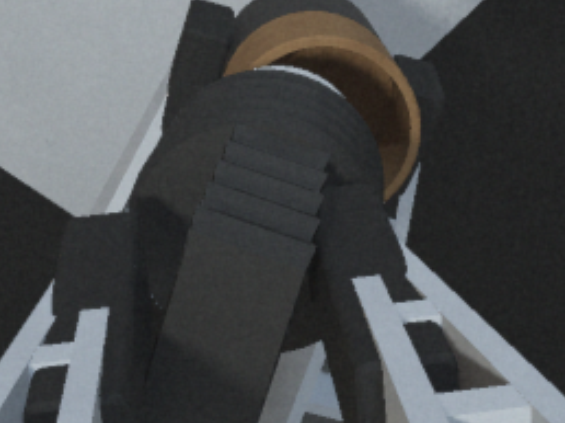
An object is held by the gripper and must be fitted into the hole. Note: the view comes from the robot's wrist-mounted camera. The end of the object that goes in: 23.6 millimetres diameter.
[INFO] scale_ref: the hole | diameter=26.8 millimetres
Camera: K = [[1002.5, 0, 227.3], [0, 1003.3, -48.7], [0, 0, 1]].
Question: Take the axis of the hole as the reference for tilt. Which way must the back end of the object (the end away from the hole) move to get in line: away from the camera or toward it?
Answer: Away from the camera
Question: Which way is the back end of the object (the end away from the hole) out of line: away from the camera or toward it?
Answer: Toward it
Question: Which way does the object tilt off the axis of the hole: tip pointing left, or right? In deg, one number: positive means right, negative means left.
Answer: 9
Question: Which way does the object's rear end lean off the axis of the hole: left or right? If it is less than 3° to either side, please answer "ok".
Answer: Left
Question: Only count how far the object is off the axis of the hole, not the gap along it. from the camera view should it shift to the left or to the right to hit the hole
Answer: to the right
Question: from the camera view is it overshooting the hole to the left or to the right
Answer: to the left
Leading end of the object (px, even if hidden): [281, 141]
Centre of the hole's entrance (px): [321, 133]
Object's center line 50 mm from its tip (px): [228, 312]
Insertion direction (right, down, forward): [-0.02, -0.18, 0.98]
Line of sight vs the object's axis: 20°
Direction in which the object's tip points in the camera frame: [0.16, -0.15, 0.98]
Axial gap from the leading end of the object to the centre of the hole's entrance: 0.0021 m
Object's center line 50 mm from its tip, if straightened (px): [317, 326]
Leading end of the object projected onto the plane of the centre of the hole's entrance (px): [280, 136]
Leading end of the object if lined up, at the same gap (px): [323, 138]
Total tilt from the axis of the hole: 10°
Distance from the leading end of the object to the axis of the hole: 0.0061 m
